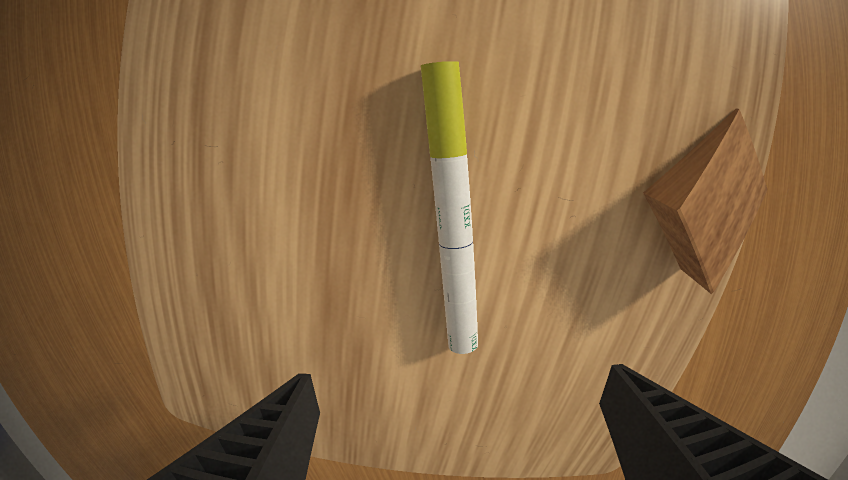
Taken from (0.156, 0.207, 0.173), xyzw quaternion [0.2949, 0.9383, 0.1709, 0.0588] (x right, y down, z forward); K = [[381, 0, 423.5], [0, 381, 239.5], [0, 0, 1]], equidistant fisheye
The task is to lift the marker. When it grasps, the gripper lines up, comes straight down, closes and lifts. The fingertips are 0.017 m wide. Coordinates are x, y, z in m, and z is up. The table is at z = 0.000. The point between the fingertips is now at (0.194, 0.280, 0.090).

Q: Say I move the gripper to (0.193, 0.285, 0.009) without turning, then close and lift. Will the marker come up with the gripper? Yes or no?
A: Yes
